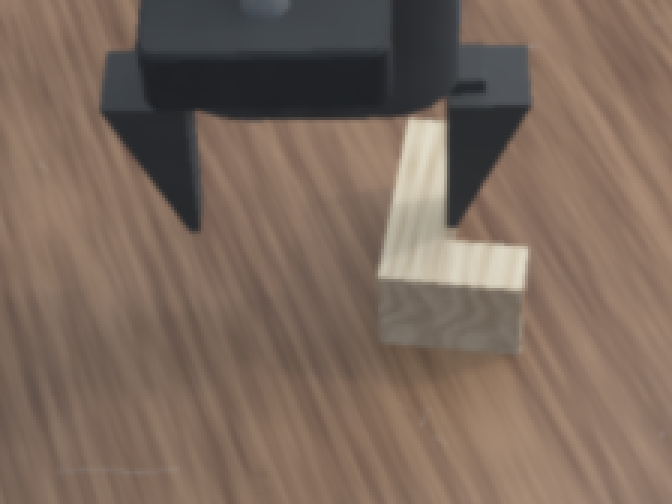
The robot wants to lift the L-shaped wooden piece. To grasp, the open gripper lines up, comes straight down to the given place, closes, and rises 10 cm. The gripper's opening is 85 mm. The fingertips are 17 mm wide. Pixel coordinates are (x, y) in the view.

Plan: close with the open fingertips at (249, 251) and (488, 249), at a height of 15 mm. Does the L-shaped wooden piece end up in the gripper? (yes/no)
yes
